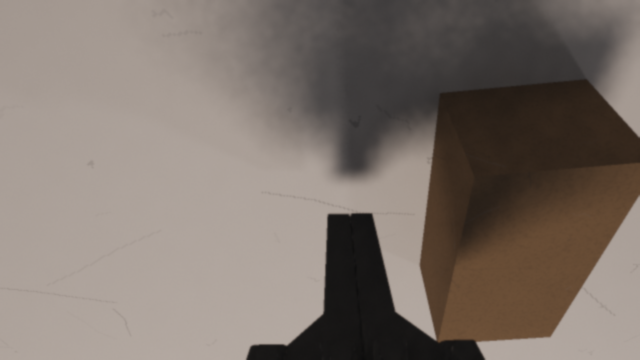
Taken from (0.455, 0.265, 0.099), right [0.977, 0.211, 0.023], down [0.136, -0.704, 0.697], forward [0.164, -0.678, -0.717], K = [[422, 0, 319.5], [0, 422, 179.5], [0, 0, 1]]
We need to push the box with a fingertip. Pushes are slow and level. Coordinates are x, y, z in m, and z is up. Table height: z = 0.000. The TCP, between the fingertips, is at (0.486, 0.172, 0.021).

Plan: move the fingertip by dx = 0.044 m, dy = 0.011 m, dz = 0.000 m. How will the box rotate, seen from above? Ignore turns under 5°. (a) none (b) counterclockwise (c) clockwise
c

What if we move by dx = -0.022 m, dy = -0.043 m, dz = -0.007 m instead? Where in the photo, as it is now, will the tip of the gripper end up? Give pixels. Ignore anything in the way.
(259, 283)

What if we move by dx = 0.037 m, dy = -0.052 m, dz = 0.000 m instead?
(407, 325)

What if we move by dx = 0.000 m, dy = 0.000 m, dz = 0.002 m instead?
(349, 237)
